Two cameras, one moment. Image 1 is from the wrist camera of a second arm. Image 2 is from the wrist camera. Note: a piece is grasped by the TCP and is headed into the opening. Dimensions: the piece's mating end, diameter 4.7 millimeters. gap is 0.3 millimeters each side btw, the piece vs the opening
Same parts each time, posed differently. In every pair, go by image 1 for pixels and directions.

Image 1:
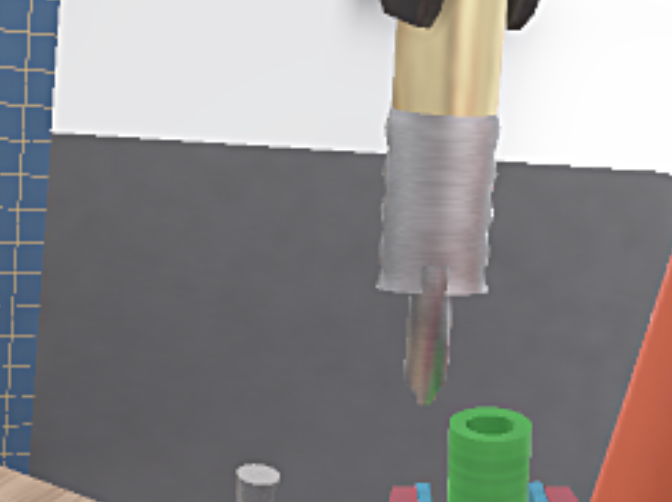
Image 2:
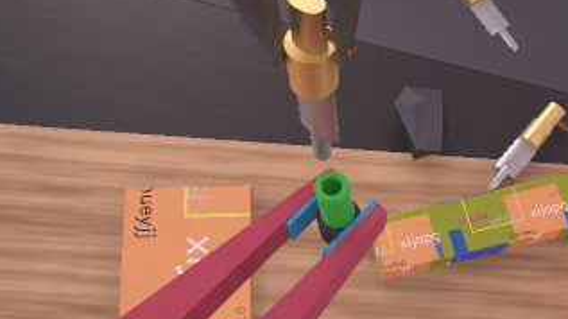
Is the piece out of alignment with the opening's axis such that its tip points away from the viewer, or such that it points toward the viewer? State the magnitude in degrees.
toward, 3°
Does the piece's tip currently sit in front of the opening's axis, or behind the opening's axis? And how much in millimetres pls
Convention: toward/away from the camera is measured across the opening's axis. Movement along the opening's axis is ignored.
behind, 3.6 mm
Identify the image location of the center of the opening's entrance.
(490, 423)
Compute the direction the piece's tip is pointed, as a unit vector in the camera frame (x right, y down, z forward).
[-0.05, 0.95, 0.30]
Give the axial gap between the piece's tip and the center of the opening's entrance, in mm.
0.8 mm

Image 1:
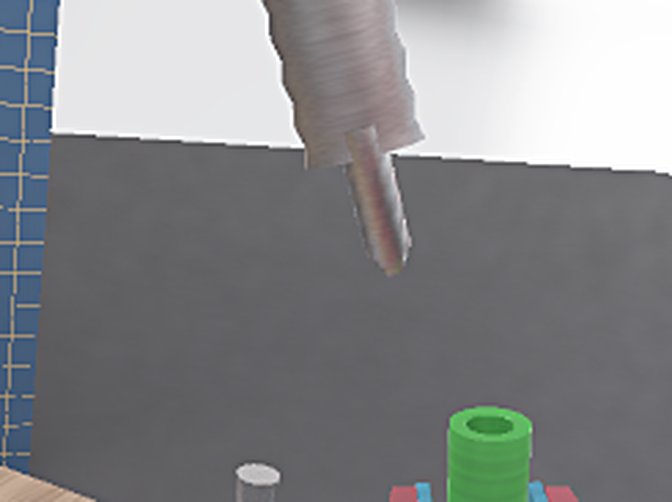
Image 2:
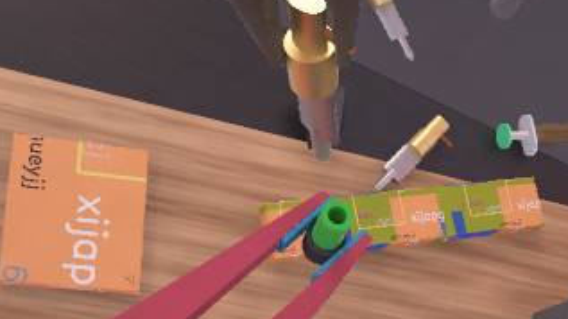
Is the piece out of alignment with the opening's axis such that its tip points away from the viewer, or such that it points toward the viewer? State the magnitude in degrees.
away, 8°
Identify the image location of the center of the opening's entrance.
(490, 423)
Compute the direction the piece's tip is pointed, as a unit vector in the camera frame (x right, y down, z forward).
[0.23, 0.86, 0.45]
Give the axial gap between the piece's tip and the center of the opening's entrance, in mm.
17.1 mm

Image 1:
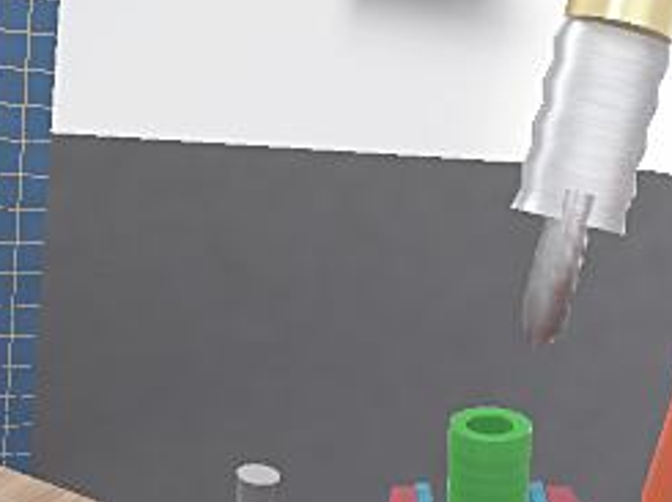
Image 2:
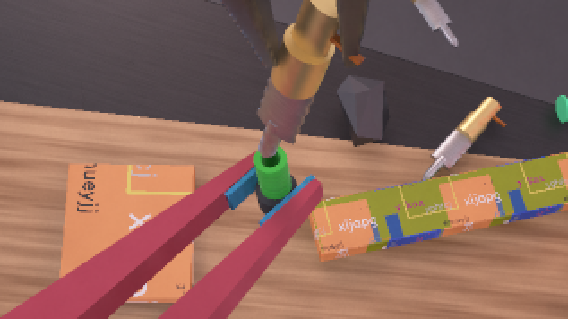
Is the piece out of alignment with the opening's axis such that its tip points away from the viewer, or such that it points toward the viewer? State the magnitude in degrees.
toward, 15°
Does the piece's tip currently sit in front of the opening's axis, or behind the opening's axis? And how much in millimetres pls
in front, 3.3 mm
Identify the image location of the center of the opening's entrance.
(490, 423)
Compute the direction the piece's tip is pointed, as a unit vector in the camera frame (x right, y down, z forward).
[-0.23, 0.97, 0.12]
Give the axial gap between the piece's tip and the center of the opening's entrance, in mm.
10.4 mm
